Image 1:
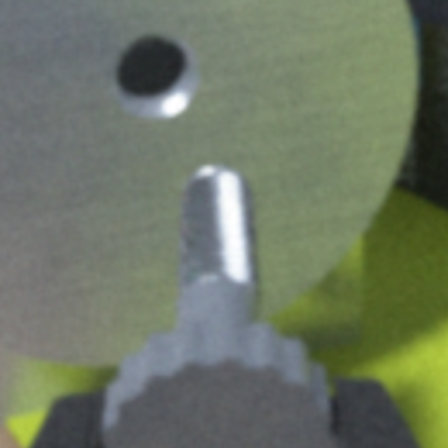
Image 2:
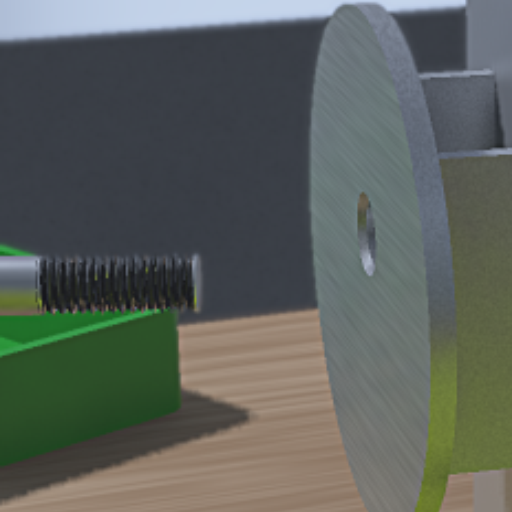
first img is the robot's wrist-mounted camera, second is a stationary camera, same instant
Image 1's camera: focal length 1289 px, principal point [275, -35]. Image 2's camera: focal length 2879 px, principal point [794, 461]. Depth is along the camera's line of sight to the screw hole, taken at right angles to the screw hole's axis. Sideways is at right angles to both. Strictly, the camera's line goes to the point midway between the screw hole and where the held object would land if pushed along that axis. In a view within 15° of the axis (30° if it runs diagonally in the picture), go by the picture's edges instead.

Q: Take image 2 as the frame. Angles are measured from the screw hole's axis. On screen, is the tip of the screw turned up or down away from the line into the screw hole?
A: down
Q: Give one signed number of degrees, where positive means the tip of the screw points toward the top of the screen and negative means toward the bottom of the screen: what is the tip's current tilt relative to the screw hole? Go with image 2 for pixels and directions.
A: -4
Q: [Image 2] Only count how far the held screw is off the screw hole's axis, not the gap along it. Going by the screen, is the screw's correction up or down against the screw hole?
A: The correction is up on the screen.
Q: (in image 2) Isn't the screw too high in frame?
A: No
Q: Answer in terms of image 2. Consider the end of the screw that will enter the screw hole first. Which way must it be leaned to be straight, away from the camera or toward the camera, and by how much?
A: Away from the camera, 14°
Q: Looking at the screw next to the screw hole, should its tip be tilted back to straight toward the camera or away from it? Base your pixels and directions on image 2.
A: Its tip should be tilted back away from the camera.
